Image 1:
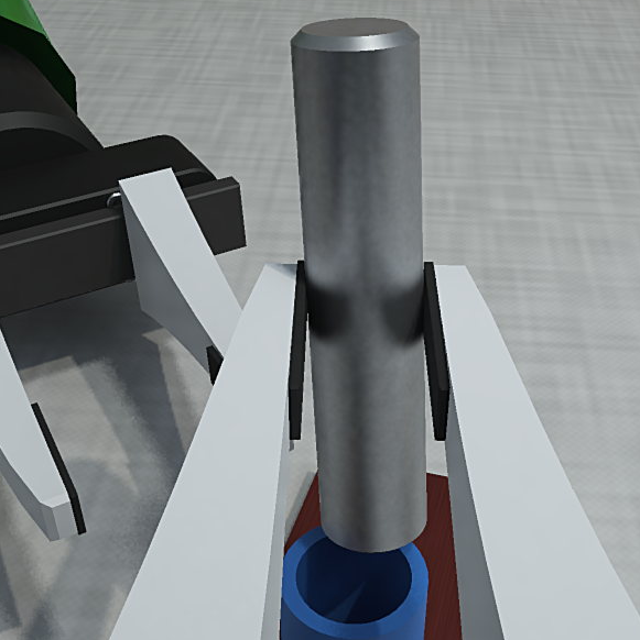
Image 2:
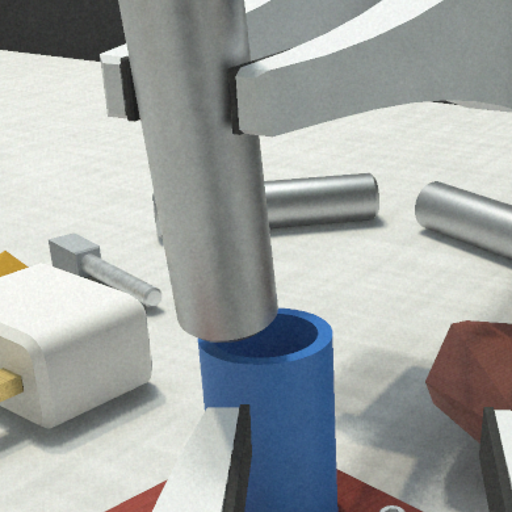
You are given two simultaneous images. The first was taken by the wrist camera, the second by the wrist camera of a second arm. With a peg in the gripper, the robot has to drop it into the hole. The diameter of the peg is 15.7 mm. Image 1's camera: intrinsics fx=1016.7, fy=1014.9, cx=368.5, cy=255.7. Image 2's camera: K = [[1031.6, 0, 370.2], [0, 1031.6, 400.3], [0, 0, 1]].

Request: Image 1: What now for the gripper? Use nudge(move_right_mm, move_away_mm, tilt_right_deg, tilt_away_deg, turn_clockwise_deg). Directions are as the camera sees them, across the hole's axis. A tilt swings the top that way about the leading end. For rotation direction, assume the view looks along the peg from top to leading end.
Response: nudge(-2.8, -5.7, 4, -10, 0)
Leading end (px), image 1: (374, 525)
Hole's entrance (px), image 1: (353, 575)
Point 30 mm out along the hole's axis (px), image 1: (357, 420)
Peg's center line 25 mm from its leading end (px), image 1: (368, 378)
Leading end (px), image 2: (228, 318)
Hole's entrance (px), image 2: (265, 334)
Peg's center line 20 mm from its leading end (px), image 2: (212, 204)
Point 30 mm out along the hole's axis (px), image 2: (253, 150)
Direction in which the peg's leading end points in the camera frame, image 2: [0.04, 0.78, 0.63]
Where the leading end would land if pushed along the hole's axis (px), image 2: (230, 344)
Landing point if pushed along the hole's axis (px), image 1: (373, 545)

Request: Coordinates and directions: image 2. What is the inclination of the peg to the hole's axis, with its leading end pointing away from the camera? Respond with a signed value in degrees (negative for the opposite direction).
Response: 10

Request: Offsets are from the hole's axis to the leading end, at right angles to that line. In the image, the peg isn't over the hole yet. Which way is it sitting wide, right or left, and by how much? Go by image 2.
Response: Left, 5.6 mm

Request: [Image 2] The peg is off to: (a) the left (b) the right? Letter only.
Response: a
